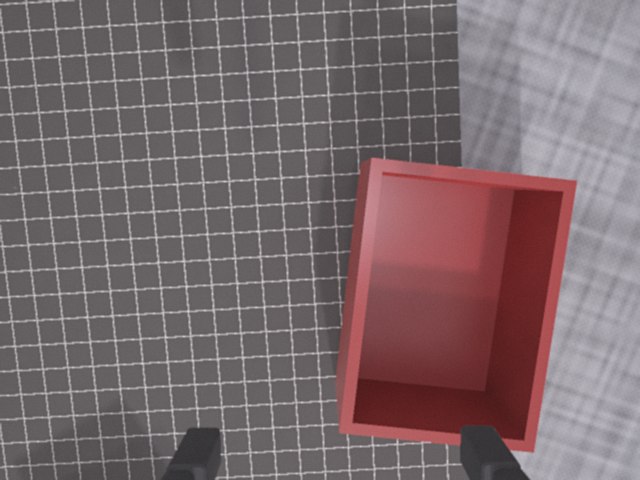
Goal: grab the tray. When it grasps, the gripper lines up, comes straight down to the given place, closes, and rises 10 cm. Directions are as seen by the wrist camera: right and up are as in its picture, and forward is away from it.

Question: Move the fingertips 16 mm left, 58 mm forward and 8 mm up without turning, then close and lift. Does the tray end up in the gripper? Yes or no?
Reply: Yes

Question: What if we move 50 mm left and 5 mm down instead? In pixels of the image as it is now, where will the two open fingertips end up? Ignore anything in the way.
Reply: [25, 465] and [264, 463]

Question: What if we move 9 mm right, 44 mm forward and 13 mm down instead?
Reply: [271, 434] and [450, 432]
